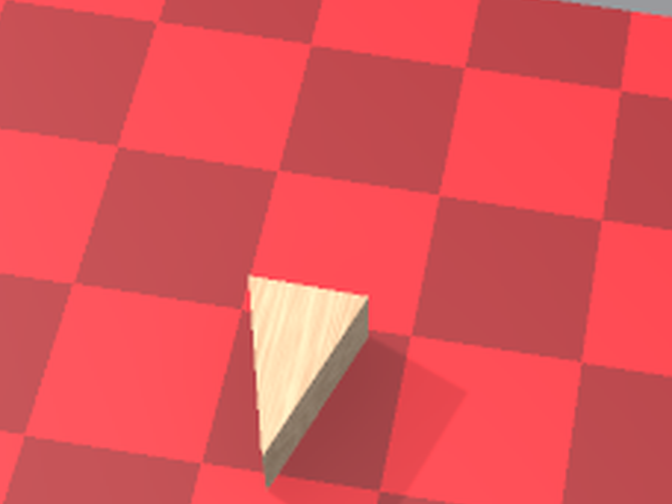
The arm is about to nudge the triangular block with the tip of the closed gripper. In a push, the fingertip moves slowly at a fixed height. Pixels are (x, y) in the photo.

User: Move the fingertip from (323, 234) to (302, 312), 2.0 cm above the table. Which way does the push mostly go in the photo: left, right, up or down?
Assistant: down

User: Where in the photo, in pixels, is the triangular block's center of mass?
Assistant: (295, 360)

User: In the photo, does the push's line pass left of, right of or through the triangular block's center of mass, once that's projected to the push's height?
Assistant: Through it

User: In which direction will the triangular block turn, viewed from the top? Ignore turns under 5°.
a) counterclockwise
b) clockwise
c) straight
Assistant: c
